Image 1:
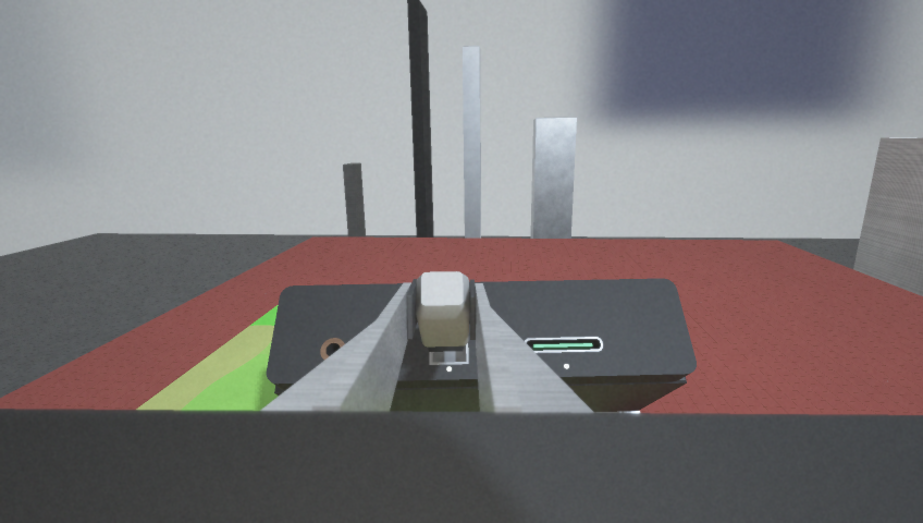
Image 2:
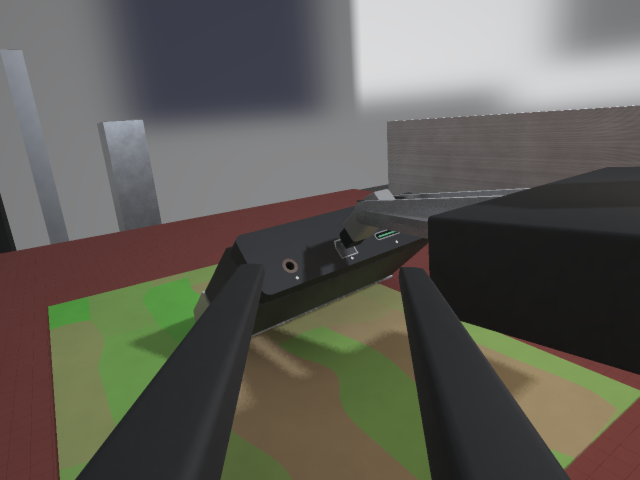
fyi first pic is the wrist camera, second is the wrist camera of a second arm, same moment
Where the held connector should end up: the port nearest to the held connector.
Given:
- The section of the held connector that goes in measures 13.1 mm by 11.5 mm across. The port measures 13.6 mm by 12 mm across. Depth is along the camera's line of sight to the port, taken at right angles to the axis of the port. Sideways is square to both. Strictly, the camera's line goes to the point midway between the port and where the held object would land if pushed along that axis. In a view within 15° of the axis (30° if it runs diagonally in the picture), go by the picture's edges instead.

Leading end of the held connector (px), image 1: (446, 337)
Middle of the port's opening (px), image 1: (448, 347)
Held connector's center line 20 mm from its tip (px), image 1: (444, 318)
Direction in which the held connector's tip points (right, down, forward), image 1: [-0.01, 0.47, 0.88]
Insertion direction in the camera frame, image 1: [-0.01, 0.48, 0.88]
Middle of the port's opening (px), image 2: (345, 247)
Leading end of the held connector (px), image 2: (348, 239)
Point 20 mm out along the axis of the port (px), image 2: (359, 231)
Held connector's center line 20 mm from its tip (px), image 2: (363, 222)
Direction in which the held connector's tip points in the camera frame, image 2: [-0.42, 0.53, 0.73]
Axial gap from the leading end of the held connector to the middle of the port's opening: 8.0 mm
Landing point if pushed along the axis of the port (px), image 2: (342, 246)
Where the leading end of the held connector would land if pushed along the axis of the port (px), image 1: (446, 343)
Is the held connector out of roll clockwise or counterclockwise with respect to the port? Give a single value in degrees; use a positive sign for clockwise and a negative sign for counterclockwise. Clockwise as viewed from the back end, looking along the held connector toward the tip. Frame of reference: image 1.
0
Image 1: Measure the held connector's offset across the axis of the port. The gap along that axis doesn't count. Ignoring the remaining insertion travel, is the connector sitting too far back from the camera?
Yes.
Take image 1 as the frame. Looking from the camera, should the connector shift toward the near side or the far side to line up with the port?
Near side
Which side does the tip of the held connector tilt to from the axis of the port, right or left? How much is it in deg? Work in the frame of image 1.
0 deg
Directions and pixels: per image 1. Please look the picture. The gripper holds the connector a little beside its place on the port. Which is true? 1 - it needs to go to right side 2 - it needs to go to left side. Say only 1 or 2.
1
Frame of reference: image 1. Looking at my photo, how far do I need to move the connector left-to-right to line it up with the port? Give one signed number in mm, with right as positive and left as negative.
+0.9 mm
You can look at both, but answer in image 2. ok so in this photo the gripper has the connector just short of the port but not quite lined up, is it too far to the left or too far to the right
too far to the left
